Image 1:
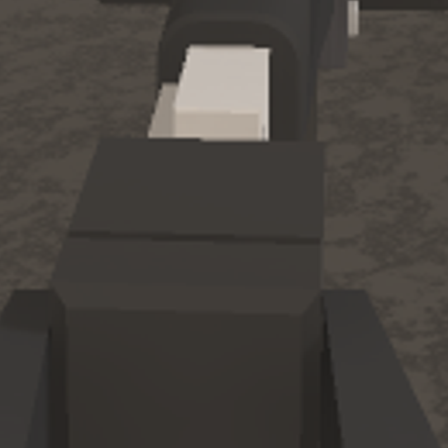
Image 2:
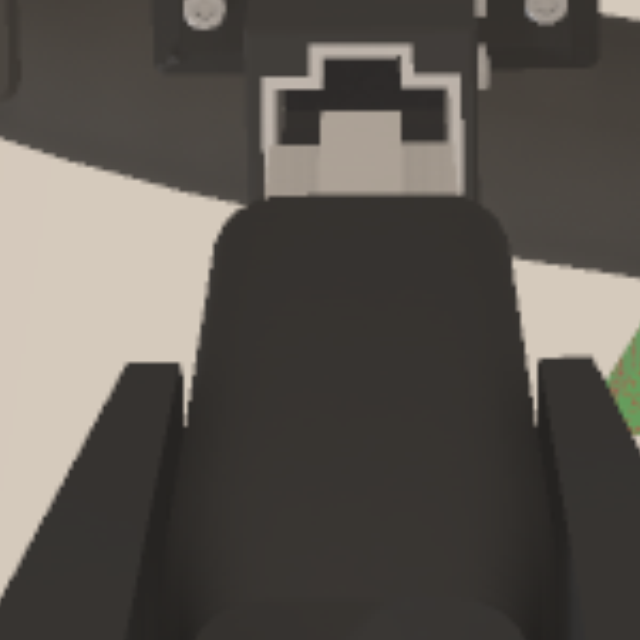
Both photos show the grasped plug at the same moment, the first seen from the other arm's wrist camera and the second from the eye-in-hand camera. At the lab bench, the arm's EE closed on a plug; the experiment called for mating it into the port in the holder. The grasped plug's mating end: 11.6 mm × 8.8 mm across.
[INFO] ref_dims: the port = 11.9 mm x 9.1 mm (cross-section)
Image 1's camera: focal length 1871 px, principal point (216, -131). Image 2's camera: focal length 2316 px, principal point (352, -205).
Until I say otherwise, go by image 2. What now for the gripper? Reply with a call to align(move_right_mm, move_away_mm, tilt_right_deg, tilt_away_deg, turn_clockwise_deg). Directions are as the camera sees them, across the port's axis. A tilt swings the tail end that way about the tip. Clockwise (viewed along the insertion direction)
align(0.0, 0.5, 0, 0, 0)
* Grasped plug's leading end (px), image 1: (217, 182)
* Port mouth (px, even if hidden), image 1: (212, 245)
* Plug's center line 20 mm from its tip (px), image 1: (233, 92)
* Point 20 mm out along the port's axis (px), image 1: (230, 139)
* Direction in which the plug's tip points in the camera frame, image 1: [-0.07, 0.22, -0.97]
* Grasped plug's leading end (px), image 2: (362, 191)
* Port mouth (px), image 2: (362, 135)
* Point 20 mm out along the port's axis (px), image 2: (361, 252)
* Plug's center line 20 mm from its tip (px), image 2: (361, 328)
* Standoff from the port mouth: 11.3 mm
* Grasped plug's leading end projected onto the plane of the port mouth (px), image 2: (363, 129)
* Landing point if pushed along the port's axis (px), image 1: (206, 246)
